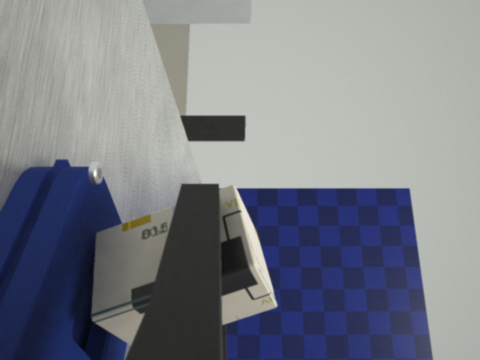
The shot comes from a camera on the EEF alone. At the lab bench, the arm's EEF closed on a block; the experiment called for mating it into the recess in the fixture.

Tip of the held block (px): [118, 292]
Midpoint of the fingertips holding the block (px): [206, 233]
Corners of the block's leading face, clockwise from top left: [95, 230], [139, 272], [141, 353], [89, 321]
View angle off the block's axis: 64.9°
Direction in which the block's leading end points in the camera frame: [-0.94, 0.33, 0.07]
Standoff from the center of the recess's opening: 6.9 mm
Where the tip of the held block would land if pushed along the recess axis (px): [93, 292]
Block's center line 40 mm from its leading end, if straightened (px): [262, 292]
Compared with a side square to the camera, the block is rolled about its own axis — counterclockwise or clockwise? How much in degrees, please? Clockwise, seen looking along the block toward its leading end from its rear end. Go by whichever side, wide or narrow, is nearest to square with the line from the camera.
Clockwise, 32.3°
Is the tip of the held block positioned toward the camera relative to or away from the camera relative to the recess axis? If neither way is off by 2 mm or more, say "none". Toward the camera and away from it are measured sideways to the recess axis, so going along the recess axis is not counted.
Toward
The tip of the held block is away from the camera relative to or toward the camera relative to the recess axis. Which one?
Toward
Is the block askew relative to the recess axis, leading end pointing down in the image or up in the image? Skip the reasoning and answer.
Down
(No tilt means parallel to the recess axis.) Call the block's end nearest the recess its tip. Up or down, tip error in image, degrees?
Down 17.2°
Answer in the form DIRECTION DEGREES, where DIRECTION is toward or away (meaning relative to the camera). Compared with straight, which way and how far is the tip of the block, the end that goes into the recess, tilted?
away 9.9
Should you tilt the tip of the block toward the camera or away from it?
toward
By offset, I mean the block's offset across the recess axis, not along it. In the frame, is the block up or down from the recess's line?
It's up from the line in the frame.
